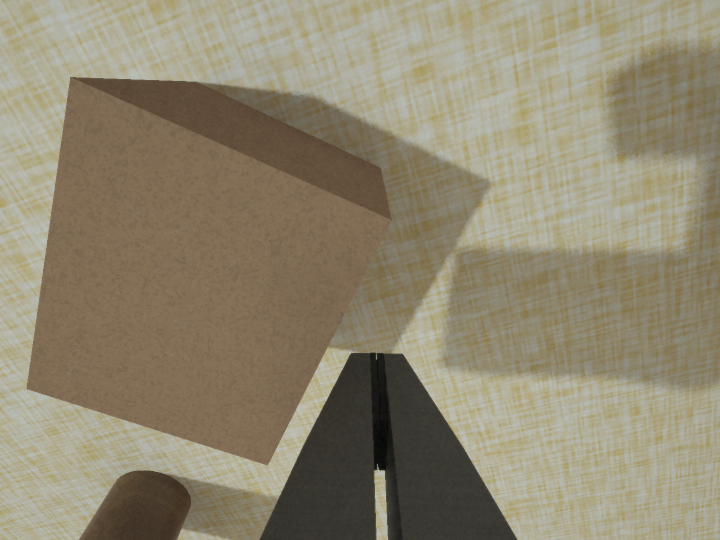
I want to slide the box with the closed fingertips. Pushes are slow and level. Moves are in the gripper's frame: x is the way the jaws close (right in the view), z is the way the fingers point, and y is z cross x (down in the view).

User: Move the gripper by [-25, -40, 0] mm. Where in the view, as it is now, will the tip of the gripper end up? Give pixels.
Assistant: [283, 248]

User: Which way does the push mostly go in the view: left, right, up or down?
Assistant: up

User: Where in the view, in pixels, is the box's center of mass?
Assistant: [229, 262]

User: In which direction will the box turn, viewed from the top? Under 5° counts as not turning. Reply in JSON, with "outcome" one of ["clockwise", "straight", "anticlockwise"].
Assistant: {"outcome": "anticlockwise"}

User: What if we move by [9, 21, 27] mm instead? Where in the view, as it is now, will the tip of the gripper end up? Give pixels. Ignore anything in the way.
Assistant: [396, 373]

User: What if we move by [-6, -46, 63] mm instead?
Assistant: [358, 177]

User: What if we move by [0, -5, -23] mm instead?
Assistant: [379, 419]
